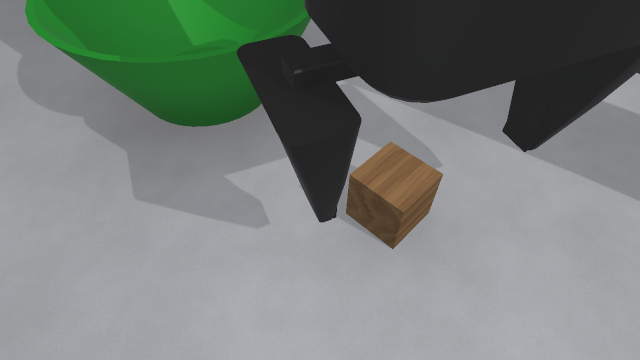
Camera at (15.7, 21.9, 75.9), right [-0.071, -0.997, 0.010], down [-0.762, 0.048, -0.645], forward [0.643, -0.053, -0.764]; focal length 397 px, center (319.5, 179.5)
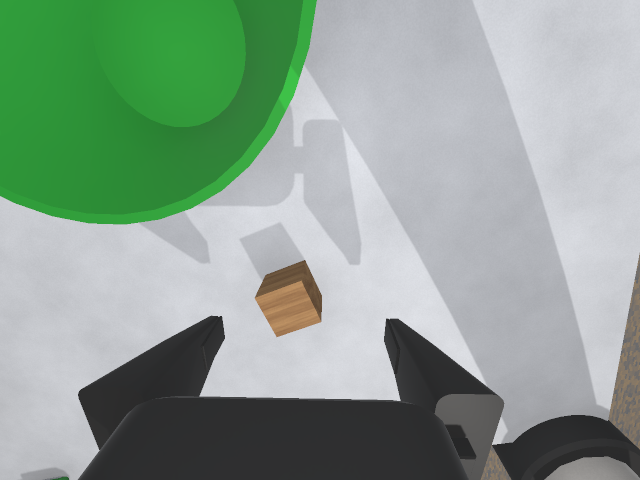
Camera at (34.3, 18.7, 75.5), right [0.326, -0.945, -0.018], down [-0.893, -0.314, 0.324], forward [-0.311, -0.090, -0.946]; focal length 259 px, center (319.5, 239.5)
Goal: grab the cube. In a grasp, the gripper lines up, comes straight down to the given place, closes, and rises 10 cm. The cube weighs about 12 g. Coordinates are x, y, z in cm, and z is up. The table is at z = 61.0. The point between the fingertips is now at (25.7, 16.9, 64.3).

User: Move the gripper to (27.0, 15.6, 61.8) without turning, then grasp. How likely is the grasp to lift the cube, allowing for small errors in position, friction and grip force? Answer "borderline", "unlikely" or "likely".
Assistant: borderline

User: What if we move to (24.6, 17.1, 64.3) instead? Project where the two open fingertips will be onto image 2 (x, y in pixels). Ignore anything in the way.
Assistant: (214, 342) and (371, 344)
